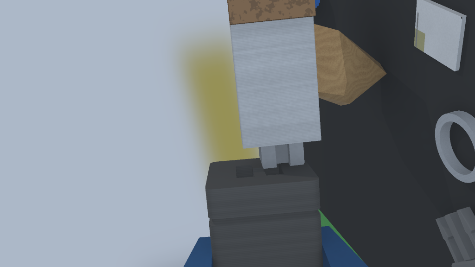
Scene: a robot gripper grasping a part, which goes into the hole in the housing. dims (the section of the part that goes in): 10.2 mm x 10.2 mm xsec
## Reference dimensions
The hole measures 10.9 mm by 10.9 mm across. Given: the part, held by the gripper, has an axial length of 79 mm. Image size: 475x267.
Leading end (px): (281, 161)
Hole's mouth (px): (258, 169)
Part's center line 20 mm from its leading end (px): (274, 83)
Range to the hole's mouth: 9.9 cm
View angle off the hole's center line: 75°
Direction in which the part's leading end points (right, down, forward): [0.10, 0.97, 0.20]
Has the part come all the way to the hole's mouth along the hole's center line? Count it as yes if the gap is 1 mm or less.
Yes
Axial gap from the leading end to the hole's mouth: 0.3 mm
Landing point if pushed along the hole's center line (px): (281, 162)
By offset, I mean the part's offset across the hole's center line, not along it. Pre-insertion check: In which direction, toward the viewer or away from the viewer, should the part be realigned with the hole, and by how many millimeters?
Toward the viewer, 5.4 mm
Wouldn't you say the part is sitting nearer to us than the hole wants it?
No
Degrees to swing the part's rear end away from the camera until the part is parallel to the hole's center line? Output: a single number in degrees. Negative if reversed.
1
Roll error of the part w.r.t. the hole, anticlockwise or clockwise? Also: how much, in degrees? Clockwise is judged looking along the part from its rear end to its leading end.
0°
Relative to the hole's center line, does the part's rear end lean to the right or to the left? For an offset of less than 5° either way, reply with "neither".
neither
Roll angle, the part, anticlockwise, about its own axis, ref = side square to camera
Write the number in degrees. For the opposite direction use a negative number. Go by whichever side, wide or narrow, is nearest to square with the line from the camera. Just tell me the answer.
6
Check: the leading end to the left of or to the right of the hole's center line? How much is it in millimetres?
5.7 mm right
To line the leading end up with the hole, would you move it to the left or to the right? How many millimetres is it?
5.7 mm left
